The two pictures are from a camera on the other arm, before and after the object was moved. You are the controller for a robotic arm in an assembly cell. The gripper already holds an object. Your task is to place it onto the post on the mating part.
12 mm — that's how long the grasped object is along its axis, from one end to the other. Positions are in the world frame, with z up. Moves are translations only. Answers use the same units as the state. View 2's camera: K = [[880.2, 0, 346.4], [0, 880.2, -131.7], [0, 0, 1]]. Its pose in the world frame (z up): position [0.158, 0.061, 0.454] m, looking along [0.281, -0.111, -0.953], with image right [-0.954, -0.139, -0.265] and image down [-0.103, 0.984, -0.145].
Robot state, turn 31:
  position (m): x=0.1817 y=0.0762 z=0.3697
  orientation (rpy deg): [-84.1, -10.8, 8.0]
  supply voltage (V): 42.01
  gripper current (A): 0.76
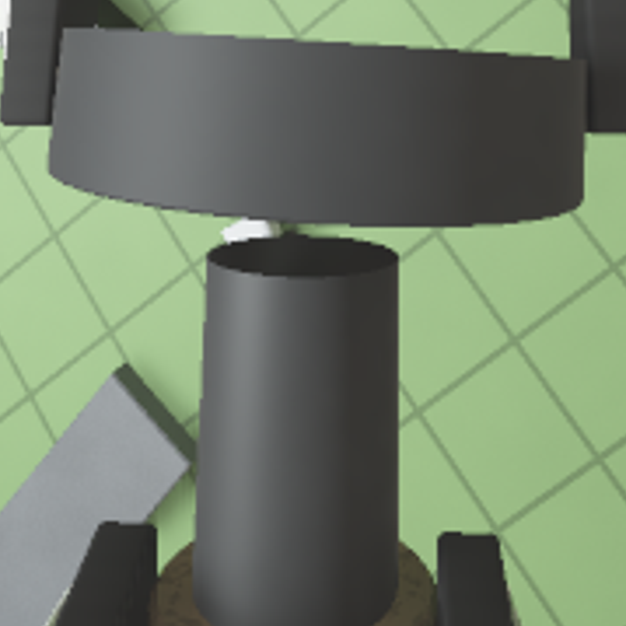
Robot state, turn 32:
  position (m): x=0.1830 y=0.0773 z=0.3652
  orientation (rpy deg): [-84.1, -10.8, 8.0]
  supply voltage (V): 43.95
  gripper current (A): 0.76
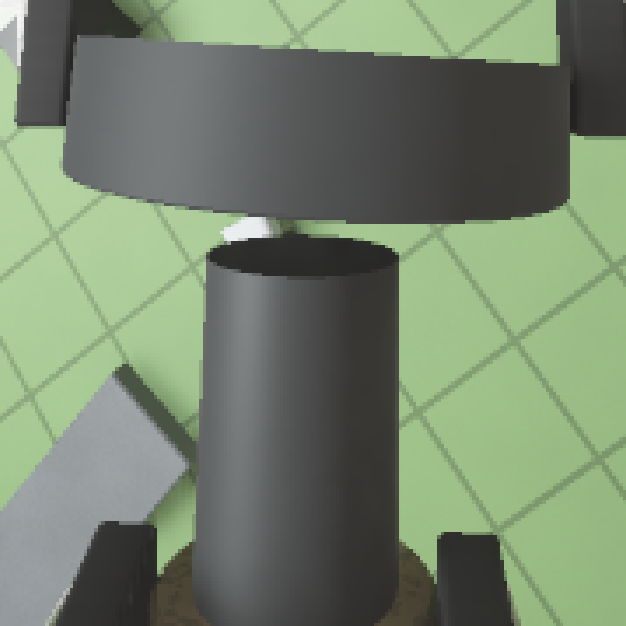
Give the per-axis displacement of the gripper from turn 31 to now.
x=0.0013 y=0.0011 z=-0.0045
